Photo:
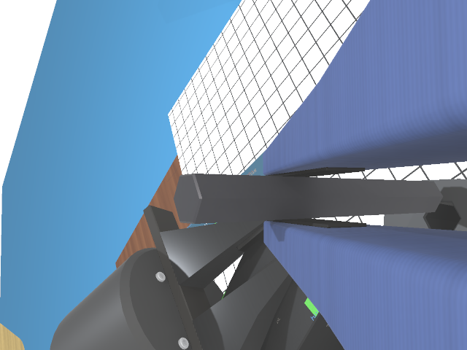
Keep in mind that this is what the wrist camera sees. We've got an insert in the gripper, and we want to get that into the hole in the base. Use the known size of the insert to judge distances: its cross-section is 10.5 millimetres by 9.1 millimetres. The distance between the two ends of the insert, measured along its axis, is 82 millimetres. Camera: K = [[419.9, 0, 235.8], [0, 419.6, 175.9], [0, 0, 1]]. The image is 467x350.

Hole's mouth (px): (441, 217)
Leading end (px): (426, 196)
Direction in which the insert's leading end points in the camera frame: [0.81, 0.02, 0.59]
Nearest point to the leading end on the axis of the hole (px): (429, 216)
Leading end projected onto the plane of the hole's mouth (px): (438, 199)
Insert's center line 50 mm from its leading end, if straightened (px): (309, 173)
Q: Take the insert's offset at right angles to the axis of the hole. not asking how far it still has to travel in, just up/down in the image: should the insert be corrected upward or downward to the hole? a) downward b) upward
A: a
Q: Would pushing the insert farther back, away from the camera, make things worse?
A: Yes
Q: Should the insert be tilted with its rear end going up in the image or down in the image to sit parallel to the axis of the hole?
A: Up
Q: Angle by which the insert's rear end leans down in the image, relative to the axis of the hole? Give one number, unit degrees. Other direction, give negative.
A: 6.3
